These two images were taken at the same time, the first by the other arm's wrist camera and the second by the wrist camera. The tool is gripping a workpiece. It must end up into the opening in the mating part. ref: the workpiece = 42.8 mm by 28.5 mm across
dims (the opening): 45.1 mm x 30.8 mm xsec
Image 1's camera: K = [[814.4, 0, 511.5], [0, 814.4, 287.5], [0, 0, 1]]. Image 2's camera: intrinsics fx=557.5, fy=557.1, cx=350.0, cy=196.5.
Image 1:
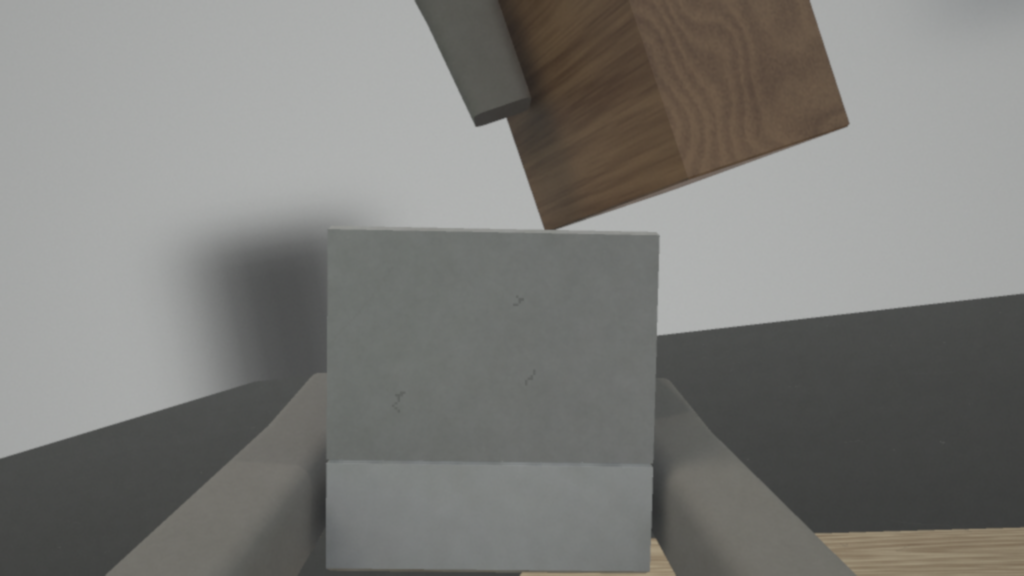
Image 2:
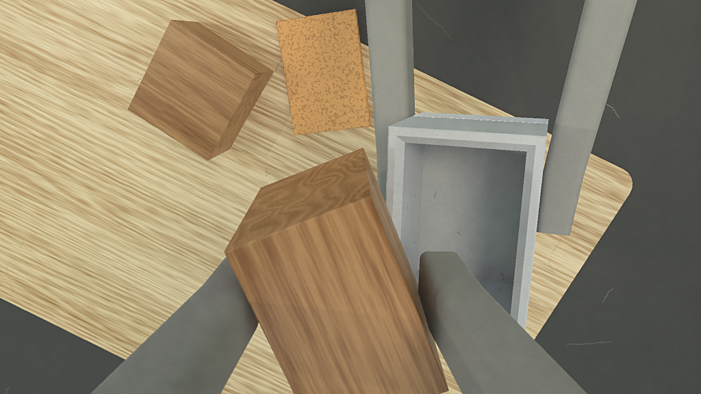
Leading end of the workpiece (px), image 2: [342, 239]
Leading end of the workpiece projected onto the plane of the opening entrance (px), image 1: [679, 235]
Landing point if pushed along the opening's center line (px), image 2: [352, 231]
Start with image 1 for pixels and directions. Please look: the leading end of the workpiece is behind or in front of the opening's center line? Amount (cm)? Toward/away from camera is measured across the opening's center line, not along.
Behind, 0.66 cm
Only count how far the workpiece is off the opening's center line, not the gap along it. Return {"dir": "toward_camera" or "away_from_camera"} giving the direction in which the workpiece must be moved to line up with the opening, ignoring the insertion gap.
{"dir": "toward_camera"}
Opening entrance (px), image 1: [494, 231]
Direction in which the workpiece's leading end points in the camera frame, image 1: [0.32, 0.95, 0.04]
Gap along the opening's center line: 0.77 cm
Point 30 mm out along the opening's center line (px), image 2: [433, 274]
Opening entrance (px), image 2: [456, 233]
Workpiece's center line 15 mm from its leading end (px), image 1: [650, 93]
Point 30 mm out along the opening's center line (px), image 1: [498, 29]
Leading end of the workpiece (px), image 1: [680, 185]
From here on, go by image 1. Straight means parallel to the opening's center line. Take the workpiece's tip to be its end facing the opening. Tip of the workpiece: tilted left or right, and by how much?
Right by 20°
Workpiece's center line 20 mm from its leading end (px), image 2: [342, 269]
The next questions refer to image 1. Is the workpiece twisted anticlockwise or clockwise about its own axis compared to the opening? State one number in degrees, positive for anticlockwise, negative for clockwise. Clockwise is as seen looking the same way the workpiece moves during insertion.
22
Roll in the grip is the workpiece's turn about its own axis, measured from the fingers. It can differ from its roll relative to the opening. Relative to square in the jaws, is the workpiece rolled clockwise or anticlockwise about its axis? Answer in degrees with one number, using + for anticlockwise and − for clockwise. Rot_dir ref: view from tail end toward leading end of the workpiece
22
